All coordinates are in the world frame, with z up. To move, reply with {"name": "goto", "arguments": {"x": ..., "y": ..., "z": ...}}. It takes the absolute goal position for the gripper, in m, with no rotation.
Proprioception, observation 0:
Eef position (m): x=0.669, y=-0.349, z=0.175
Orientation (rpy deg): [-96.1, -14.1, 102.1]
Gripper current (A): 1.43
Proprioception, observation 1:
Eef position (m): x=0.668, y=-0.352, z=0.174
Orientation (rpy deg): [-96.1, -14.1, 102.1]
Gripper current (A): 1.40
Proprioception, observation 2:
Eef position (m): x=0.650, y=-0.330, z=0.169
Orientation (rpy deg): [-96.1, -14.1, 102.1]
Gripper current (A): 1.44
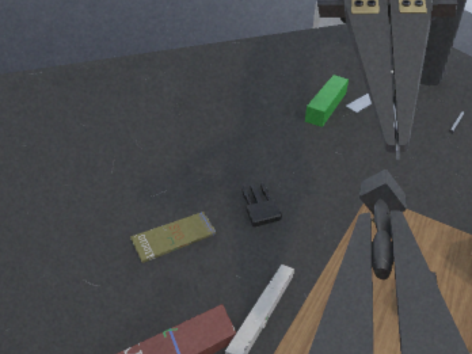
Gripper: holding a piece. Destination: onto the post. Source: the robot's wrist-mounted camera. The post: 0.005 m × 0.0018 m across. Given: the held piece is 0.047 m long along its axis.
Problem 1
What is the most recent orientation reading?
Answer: [-96.1, -14.1, 102.1]
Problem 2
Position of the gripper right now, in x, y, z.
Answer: x=0.650, y=-0.330, z=0.169
